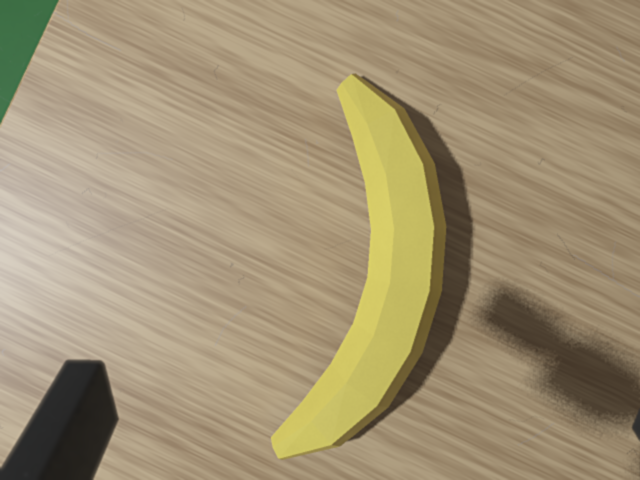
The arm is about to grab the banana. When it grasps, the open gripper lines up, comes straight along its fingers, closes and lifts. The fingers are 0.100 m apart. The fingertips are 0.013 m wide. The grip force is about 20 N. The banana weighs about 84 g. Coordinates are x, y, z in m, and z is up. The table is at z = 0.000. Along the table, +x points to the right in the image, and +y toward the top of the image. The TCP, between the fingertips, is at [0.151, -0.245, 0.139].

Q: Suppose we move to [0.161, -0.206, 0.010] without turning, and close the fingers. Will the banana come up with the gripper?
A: Yes.

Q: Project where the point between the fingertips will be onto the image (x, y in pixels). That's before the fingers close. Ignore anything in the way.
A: [371, 216]

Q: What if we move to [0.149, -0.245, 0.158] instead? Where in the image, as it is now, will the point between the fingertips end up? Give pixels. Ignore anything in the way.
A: [378, 430]

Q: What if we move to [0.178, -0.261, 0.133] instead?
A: [510, 462]
